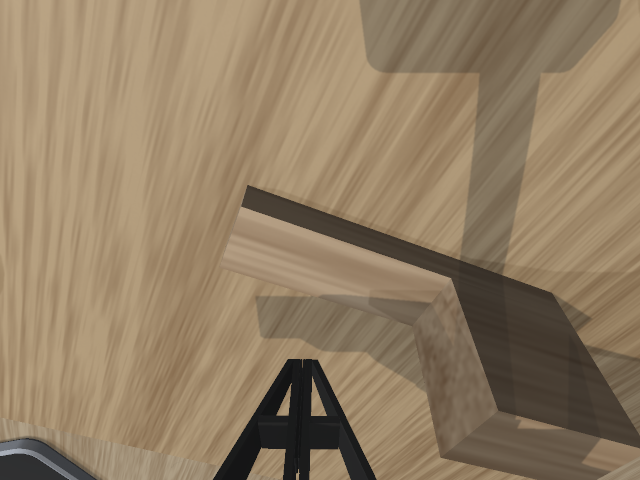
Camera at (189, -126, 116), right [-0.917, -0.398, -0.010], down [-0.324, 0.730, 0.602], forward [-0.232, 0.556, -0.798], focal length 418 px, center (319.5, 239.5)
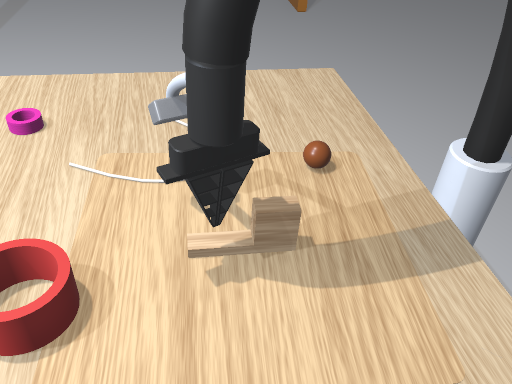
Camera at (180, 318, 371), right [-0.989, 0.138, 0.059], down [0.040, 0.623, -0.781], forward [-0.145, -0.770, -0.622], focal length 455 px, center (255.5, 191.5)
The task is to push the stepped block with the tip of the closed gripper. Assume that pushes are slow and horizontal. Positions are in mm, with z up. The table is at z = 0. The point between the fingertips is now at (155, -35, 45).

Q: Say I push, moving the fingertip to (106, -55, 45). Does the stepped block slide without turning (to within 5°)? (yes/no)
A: no

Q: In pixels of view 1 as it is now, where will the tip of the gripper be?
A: (493, 370)

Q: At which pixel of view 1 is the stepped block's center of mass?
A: (463, 336)
